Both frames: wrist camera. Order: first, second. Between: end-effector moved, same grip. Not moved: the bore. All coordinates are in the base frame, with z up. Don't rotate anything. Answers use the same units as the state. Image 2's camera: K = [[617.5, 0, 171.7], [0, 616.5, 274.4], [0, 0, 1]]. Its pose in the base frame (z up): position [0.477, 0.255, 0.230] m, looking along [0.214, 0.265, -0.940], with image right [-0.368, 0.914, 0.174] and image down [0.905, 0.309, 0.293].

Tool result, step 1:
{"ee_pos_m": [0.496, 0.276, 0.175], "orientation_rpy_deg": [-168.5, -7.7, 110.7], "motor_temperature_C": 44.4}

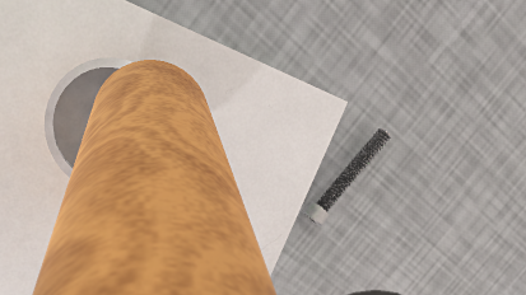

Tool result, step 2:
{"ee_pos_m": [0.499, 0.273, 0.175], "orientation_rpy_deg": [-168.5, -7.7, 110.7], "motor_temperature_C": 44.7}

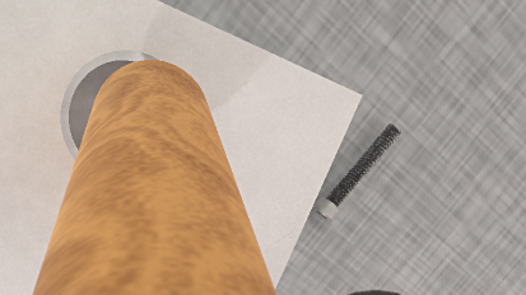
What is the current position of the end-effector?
[0.499, 0.273, 0.175]
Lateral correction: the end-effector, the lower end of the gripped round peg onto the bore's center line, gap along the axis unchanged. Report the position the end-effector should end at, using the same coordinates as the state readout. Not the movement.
[0.501, 0.269, 0.175]
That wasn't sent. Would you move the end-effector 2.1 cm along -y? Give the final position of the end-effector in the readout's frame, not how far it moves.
[0.499, 0.252, 0.175]
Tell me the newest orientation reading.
[-168.5, -7.7, 110.7]
